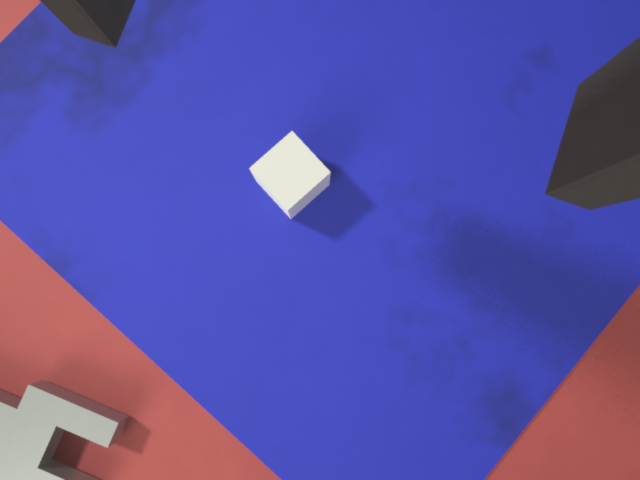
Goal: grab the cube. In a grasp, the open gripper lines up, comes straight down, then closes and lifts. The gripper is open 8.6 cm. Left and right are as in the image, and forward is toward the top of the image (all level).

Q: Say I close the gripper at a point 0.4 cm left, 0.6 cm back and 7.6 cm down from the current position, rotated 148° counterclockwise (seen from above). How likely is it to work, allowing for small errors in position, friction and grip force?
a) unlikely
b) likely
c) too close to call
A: c
